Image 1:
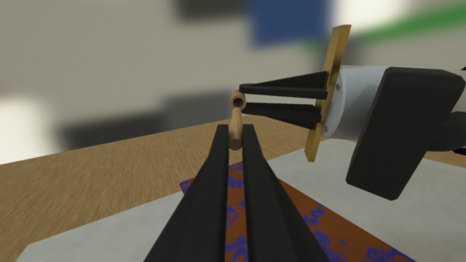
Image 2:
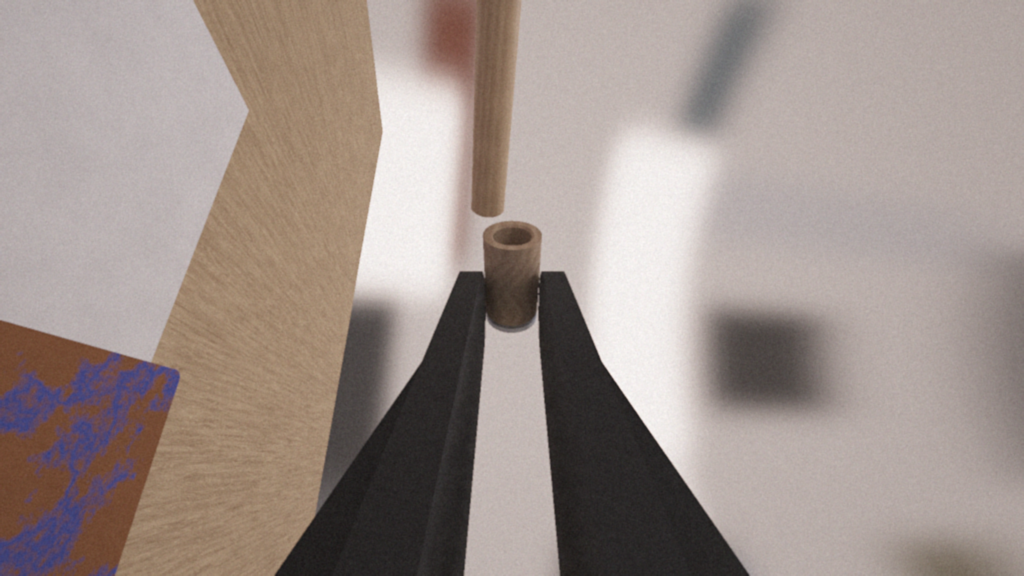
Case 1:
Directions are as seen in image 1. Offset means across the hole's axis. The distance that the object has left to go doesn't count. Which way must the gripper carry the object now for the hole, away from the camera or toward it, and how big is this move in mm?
Toward the camera, 5 mm.
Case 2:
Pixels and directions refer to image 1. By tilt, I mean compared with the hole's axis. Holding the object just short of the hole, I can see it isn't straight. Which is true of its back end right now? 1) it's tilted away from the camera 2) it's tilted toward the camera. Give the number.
2
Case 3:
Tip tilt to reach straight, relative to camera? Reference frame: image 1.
4.7° toward the camera.
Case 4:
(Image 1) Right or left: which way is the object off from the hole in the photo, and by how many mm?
Left, 1 mm
